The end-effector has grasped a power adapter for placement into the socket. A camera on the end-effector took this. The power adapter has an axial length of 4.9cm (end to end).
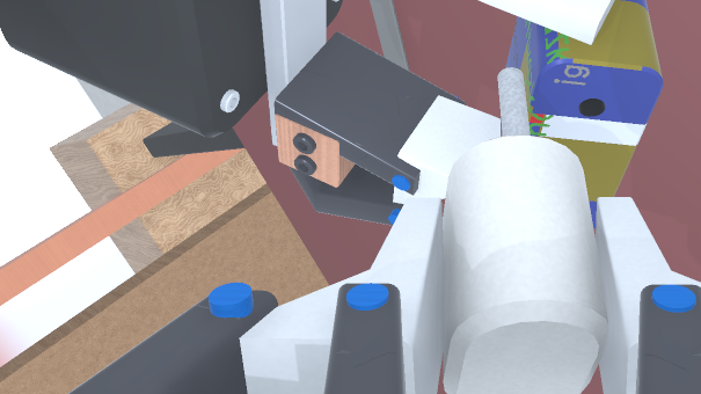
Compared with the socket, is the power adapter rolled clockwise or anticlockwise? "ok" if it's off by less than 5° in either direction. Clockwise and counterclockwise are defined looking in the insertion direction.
ok
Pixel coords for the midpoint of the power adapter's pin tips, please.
(502, 113)
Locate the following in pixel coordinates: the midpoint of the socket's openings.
(579, 142)
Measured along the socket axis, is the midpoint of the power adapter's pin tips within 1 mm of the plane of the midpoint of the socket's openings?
Yes
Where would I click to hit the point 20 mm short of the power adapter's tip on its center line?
(510, 203)
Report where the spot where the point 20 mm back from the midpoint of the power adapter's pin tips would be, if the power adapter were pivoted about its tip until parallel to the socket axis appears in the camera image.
(503, 205)
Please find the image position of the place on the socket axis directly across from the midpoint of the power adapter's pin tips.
(579, 144)
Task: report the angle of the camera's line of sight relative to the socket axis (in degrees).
50
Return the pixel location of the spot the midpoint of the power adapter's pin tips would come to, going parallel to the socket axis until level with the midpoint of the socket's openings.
(502, 111)
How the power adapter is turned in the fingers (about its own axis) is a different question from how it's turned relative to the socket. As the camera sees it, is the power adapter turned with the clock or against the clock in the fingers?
with
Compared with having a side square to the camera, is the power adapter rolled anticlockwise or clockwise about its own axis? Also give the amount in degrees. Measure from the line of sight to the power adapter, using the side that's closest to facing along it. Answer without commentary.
11° clockwise
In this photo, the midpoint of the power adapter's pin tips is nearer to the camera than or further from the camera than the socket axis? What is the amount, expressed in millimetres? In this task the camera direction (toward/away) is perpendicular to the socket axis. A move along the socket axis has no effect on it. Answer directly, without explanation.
9.5 mm nearer
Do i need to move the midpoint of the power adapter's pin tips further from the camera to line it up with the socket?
Yes
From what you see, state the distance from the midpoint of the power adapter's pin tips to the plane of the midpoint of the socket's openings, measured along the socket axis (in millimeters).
0.5
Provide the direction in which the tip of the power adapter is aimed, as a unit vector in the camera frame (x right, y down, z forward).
[-0.04, -0.72, 0.70]
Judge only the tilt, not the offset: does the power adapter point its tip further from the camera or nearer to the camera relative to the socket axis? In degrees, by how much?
1° further
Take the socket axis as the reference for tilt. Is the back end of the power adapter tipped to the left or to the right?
right
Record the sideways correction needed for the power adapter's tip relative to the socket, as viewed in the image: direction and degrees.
Right, 3°
